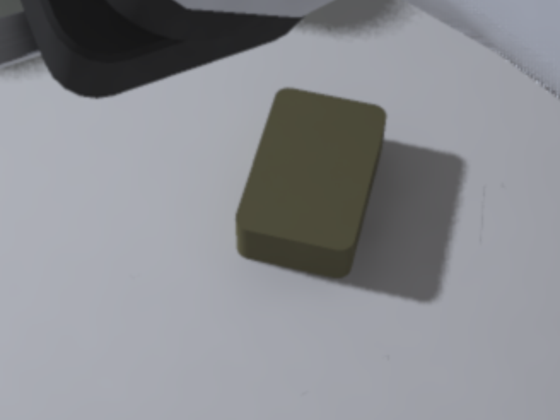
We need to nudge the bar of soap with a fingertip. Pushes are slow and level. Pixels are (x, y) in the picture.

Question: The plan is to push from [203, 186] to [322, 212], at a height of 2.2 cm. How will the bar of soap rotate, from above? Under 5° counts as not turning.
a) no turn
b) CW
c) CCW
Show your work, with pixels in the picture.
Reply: In the picture, it goes mostly right.
The center of mass is at [312, 180]. Projected to the push's height, it's at [312, 170].
The push's line passes below the center of mass.
Pushing right, below the center of mass, turns it counterclockwise.
Answer: c
